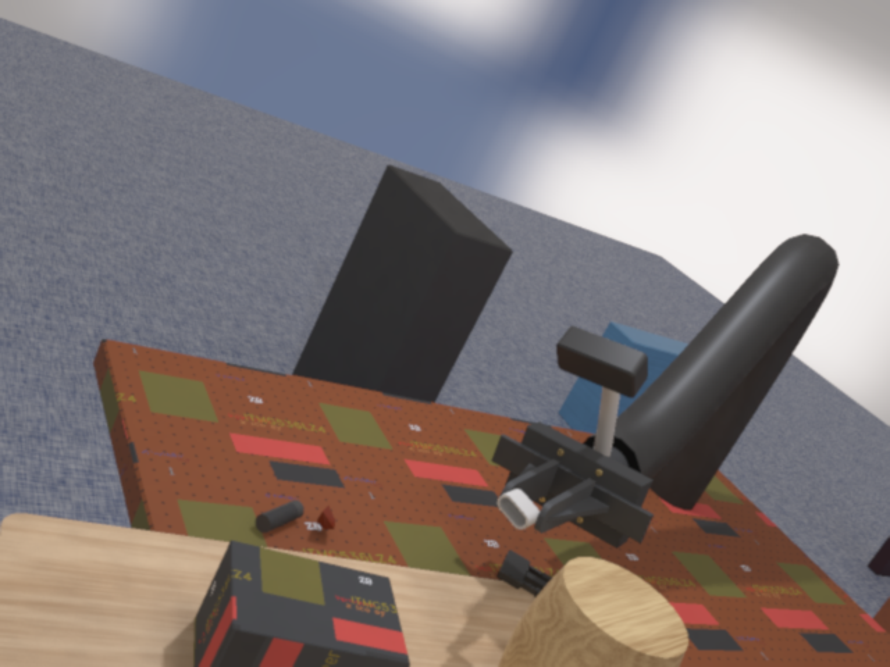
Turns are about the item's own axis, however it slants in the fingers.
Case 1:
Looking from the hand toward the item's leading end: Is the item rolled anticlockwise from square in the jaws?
yes
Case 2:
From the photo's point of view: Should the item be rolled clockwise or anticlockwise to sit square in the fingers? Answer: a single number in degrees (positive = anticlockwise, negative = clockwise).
+21
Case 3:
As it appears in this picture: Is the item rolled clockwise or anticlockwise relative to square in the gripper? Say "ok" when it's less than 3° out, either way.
clockwise
